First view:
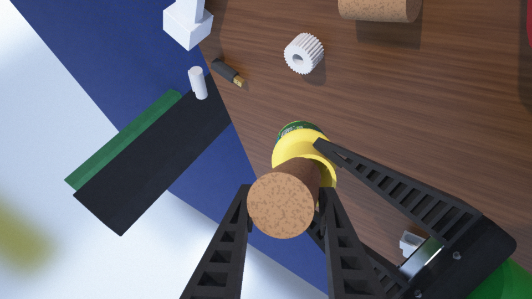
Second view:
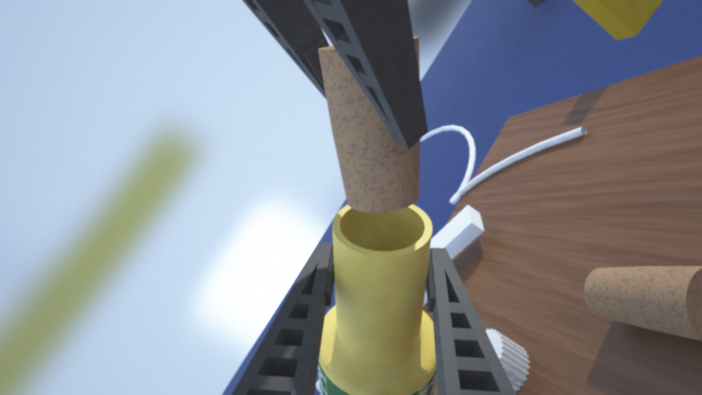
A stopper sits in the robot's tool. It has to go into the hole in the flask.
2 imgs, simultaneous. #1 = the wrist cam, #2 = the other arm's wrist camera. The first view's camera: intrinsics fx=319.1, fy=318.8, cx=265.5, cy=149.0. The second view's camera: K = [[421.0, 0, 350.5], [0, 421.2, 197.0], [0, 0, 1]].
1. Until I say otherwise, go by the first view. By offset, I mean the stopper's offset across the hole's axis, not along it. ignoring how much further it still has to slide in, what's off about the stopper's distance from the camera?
it's too close

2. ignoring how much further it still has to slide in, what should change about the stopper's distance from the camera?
make it farther

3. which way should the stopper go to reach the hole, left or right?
right

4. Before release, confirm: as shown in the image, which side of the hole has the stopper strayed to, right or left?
Left

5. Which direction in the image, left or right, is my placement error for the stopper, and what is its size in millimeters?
Left, 4.1 mm

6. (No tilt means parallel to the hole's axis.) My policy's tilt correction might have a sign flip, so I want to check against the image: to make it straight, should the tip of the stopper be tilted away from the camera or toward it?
The tip should be tilted toward the camera.

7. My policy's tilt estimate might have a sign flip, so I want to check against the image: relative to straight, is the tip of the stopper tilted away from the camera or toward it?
The tip is tilted away from the camera.

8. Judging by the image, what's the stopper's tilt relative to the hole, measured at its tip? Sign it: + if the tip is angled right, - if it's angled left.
12°
